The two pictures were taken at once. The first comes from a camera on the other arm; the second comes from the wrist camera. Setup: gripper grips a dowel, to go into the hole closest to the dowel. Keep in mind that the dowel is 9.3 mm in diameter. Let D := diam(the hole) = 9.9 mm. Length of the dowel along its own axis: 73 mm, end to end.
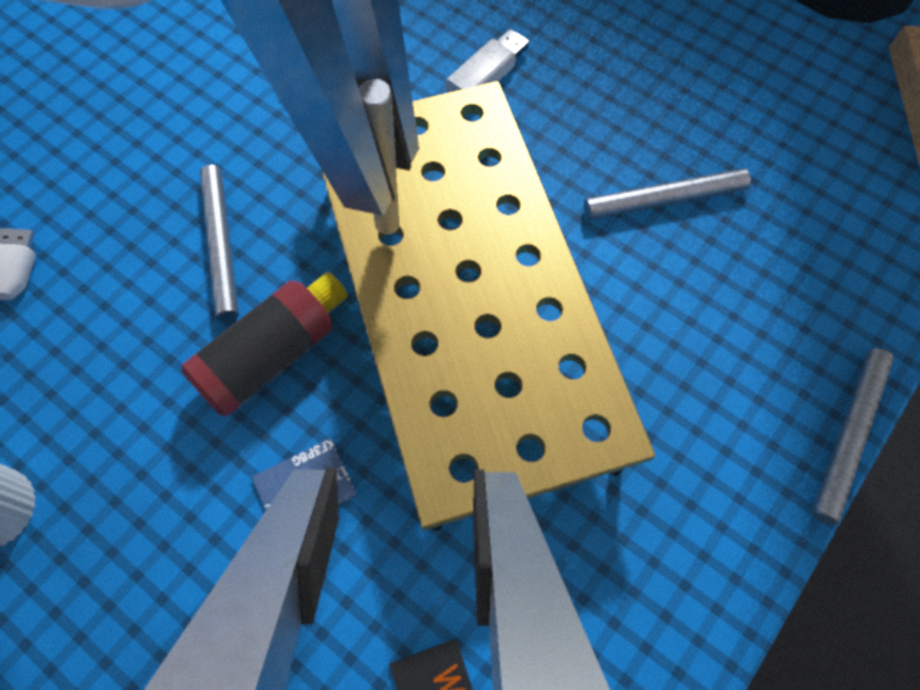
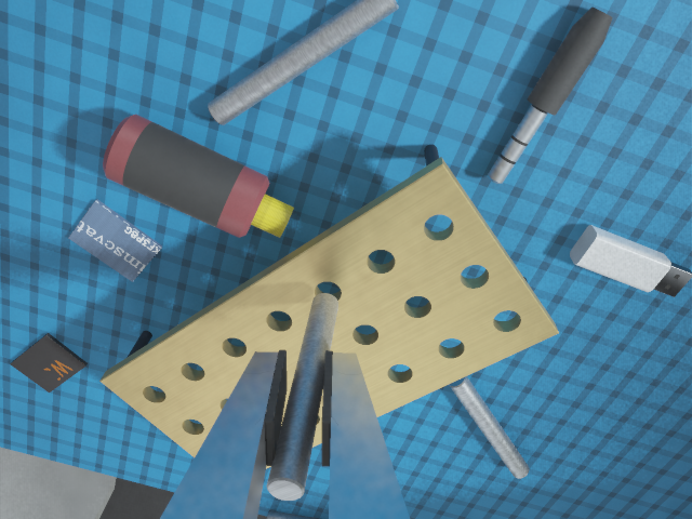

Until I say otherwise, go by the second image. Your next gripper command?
Swing the dowel's rear end 3° toward the camera, pivoting on its leading end. Shift the dowel 0.8 mm away from the camera. Then slide it straight in.
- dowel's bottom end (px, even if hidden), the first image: (387, 223)
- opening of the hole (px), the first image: (390, 234)
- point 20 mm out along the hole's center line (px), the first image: (386, 204)
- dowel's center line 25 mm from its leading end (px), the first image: (383, 186)
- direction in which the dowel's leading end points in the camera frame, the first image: [-0.04, 0.35, 0.94]
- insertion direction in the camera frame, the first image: [0.00, 0.40, 0.92]
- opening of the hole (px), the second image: (327, 292)
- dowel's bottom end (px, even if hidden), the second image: (325, 302)
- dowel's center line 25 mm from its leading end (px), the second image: (315, 352)
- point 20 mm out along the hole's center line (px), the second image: (322, 326)
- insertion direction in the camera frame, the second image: [0.07, -0.52, 0.85]
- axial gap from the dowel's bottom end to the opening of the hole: 7.2 mm
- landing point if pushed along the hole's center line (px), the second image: (327, 291)
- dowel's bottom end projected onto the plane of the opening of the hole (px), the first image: (388, 234)
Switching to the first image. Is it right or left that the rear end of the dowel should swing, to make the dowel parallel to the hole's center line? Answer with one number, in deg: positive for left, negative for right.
+2
